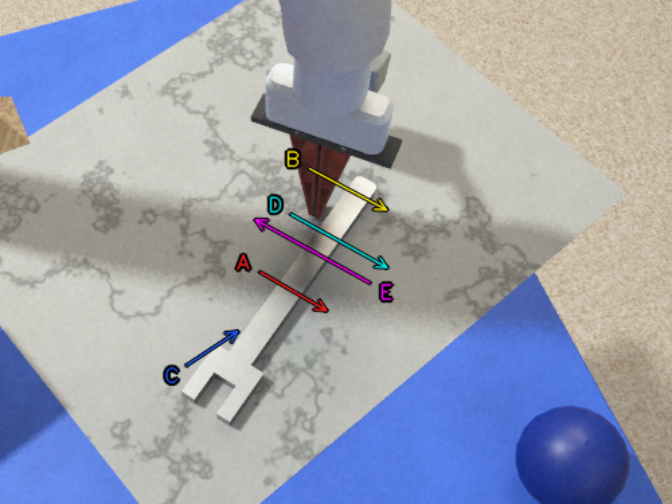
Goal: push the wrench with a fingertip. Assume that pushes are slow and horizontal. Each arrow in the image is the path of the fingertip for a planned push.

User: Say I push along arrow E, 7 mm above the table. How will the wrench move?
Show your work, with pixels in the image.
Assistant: The push goes from (369, 283) to (255, 219).
In the image, it goes mostly left.
The center of mass is at (284, 299).
The push's line passes above the center of mass.
Pushing left, above the center of mass, turns it counterclockwise.
Answer: It slides, and turns counterclockwise by about 35° (seen from above).
